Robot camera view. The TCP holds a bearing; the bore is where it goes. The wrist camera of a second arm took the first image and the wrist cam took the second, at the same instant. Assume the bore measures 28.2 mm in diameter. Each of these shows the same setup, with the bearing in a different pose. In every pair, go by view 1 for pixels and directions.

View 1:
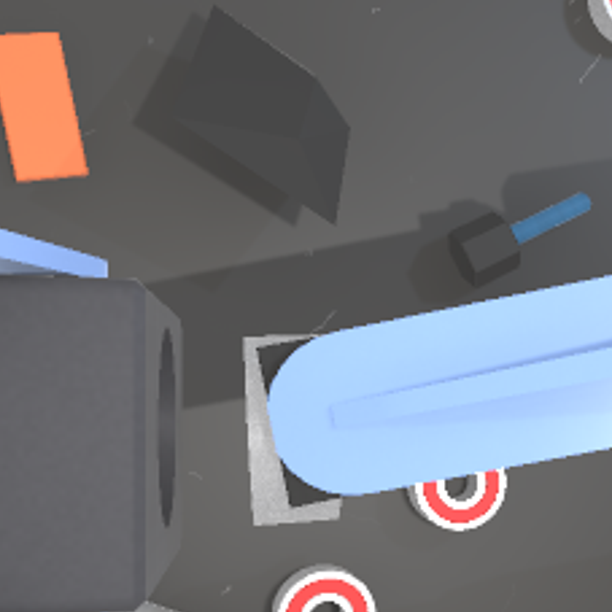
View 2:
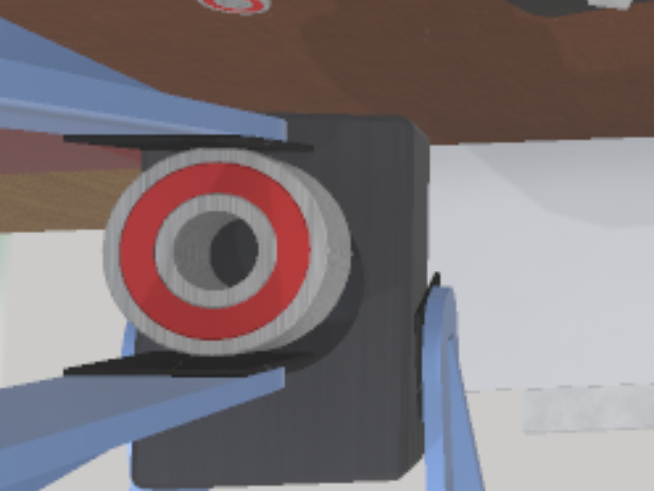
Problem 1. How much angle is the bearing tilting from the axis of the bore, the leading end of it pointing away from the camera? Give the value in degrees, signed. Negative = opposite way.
0
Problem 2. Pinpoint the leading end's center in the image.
[249, 431]
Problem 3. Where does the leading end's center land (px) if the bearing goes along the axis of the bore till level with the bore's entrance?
[170, 431]

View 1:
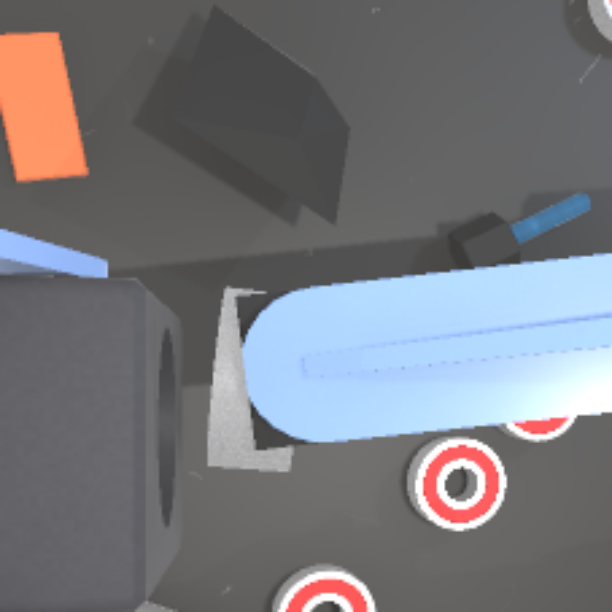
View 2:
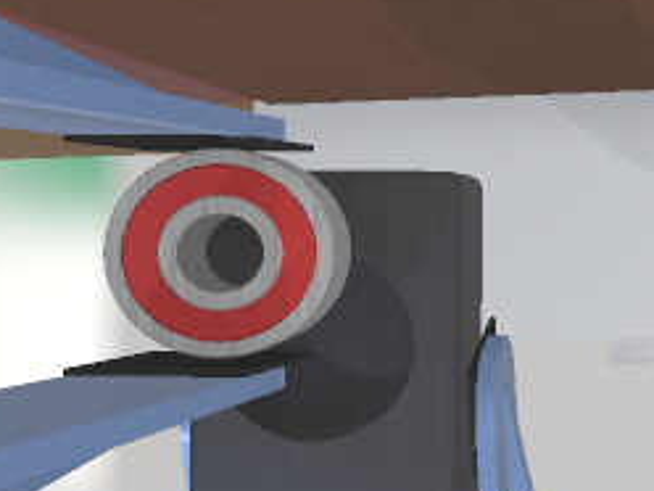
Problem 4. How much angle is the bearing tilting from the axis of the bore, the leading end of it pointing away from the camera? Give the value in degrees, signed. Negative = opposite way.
0
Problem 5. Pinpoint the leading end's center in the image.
[217, 376]
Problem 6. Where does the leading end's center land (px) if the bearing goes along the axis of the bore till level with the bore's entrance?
[175, 376]

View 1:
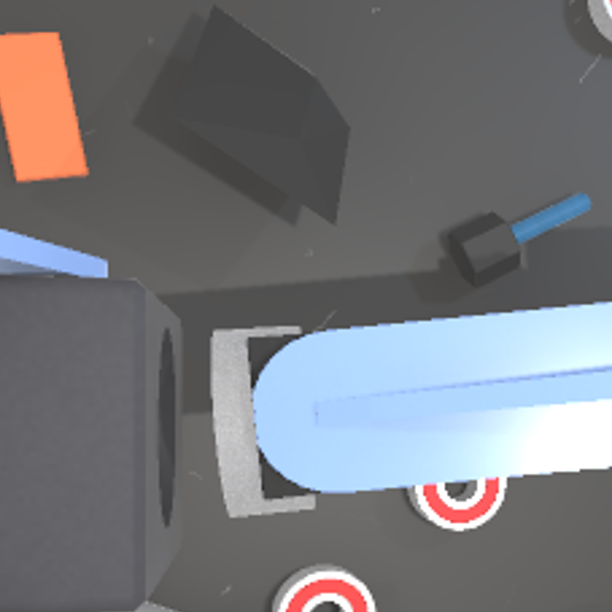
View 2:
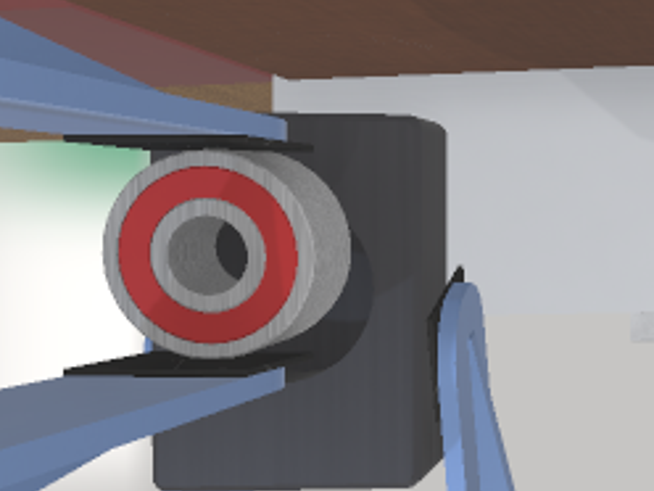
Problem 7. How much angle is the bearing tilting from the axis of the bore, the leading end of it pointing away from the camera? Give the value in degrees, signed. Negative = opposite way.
3
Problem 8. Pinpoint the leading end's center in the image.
[224, 424]
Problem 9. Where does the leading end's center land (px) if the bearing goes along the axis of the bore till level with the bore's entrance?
[171, 424]

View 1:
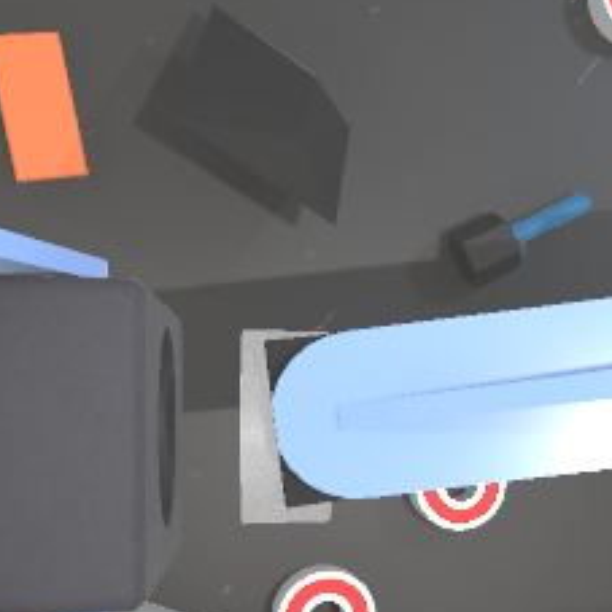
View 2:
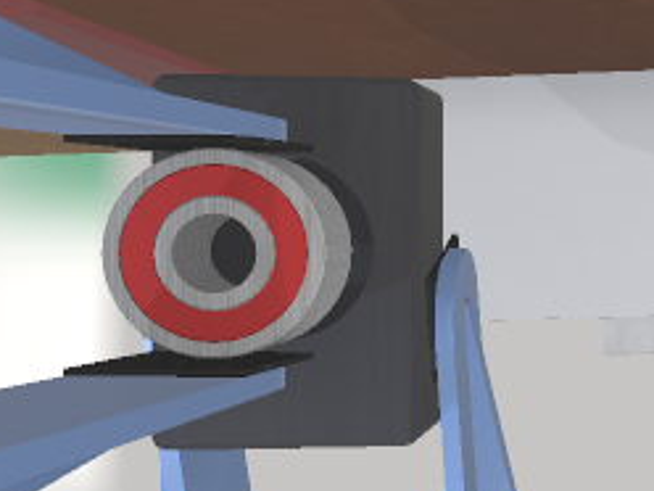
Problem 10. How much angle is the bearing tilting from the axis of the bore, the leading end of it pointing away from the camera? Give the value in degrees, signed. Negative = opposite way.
0
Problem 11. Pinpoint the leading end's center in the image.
[242, 426]
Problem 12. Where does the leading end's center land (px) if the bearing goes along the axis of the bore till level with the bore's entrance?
[167, 427]

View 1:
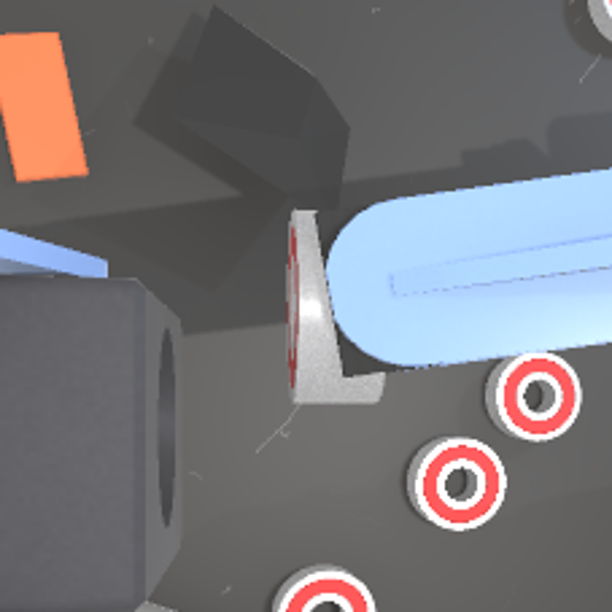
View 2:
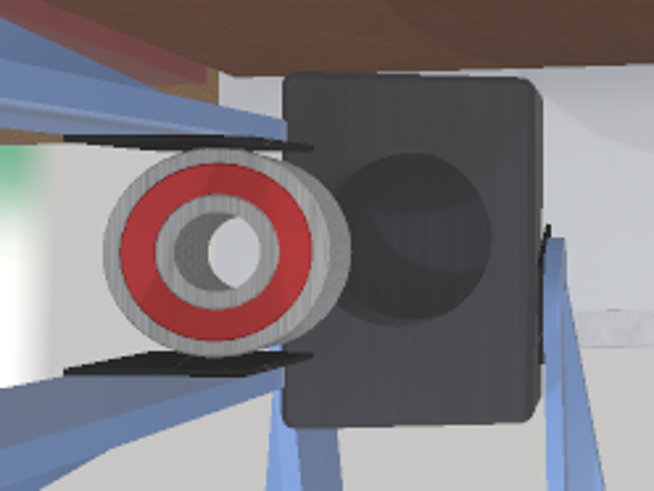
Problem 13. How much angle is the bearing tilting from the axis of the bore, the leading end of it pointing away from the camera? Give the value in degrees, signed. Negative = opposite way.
-2
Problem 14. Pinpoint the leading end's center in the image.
[292, 307]
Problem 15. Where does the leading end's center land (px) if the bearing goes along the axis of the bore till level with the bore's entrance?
[166, 303]
